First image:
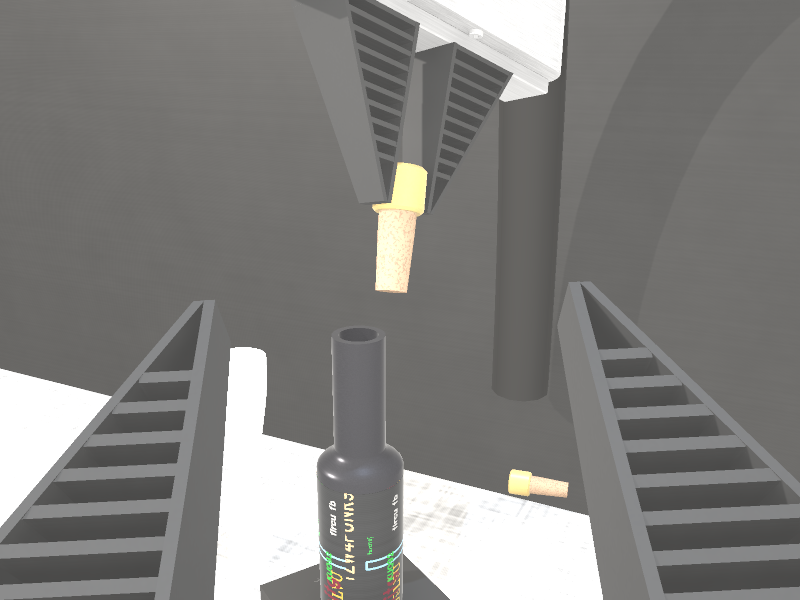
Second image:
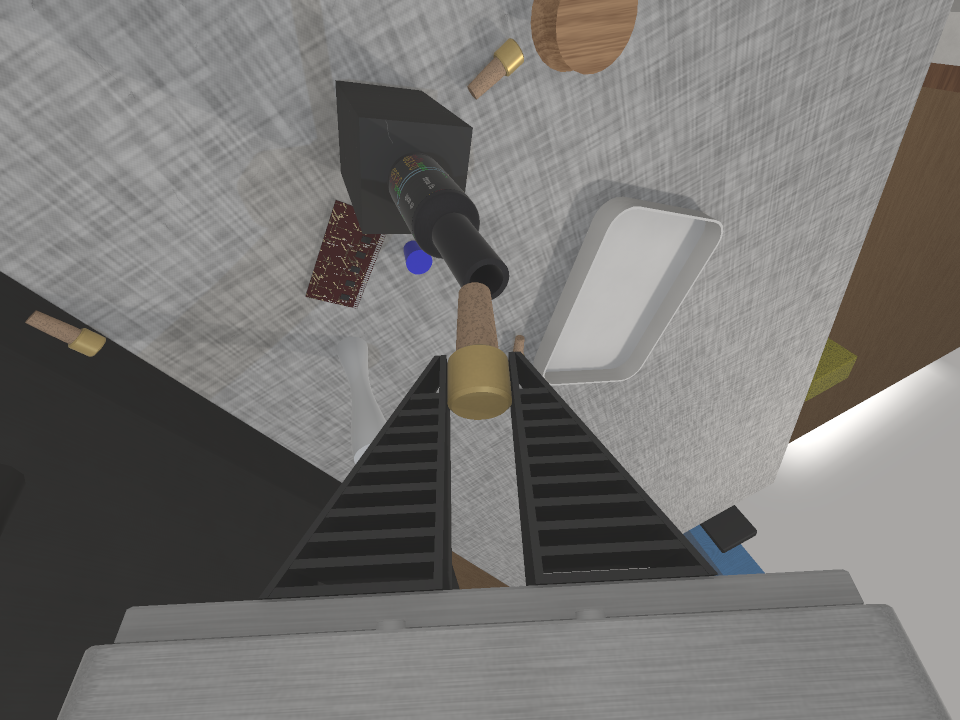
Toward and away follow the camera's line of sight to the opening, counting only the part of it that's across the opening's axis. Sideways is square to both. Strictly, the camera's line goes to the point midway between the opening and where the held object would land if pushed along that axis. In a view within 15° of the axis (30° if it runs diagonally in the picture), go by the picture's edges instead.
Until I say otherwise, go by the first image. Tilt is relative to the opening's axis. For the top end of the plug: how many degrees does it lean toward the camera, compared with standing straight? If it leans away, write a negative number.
-21°
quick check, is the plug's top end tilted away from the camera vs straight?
yes
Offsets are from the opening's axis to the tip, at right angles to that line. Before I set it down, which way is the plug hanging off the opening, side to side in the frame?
Right
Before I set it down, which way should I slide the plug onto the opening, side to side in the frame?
Left
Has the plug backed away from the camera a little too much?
Yes
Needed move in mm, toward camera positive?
2 mm
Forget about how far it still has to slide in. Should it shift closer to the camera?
Yes
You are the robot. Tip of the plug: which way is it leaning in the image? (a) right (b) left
b
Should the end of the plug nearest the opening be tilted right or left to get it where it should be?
right
